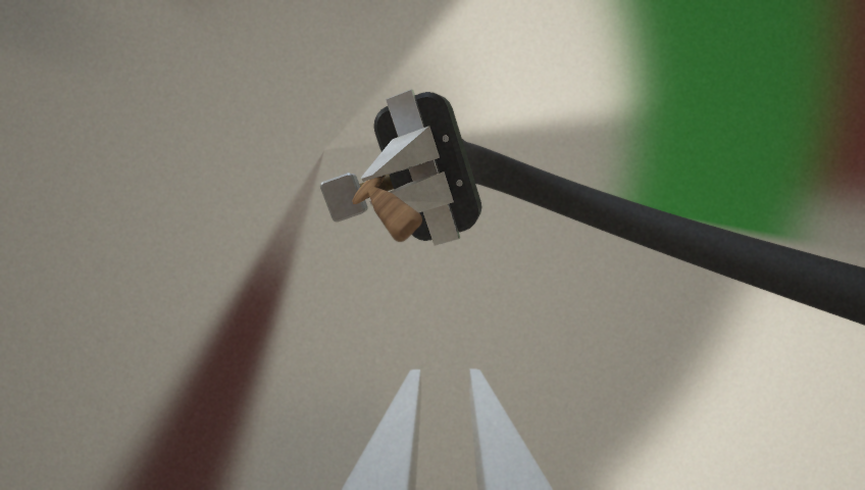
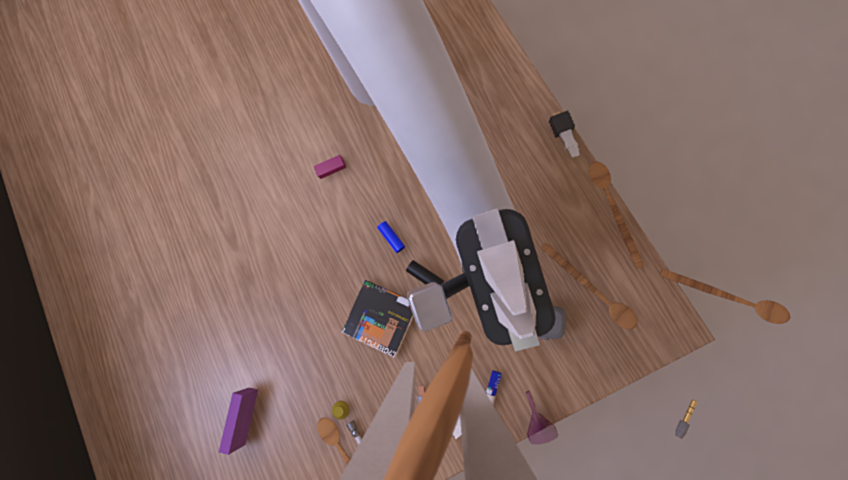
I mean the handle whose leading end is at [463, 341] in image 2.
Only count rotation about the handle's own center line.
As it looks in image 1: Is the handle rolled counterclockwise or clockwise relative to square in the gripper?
counterclockwise
